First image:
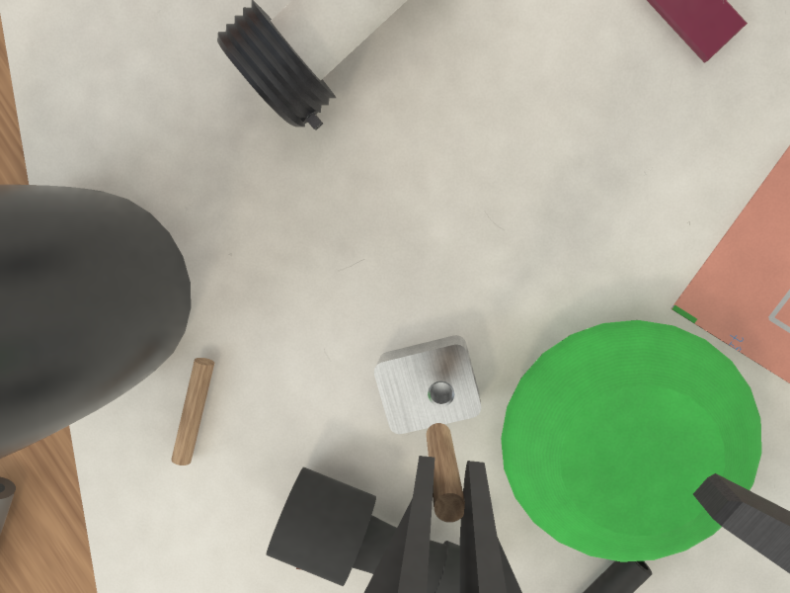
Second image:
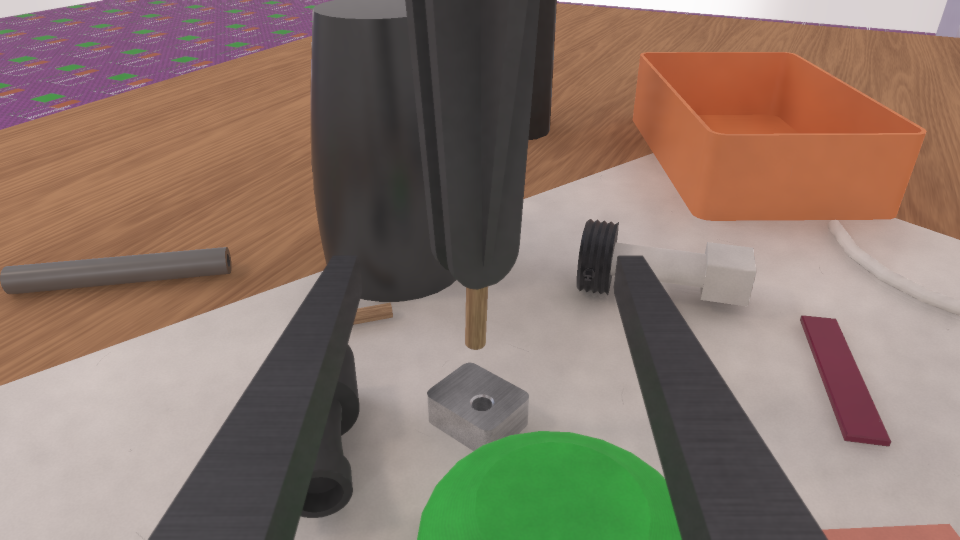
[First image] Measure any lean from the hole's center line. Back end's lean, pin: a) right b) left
a

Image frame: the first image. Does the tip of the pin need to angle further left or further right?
Further right

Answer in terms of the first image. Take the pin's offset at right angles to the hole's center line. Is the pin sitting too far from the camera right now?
Yes

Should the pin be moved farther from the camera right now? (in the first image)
No

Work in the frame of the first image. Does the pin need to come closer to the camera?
Yes.
